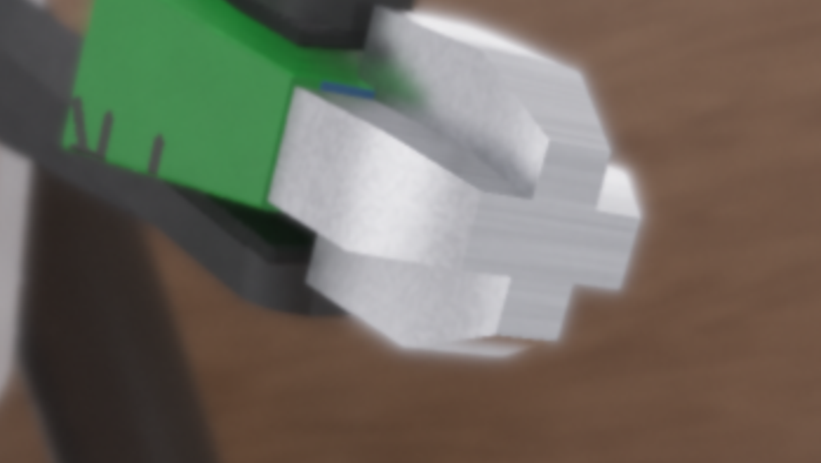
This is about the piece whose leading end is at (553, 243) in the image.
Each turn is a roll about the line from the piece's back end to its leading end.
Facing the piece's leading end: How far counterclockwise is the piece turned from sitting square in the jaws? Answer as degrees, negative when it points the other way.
-7.4

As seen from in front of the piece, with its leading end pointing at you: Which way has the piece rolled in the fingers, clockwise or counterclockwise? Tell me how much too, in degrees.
clockwise, 7.4°

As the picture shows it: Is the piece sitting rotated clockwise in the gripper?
yes

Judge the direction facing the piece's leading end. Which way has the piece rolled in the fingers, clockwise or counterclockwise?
clockwise
